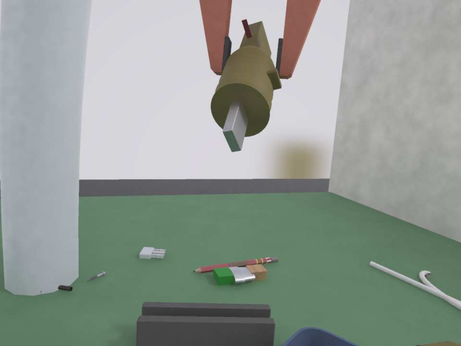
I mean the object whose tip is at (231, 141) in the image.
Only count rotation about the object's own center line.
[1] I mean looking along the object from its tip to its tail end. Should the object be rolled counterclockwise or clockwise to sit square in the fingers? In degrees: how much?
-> clockwise, 18°
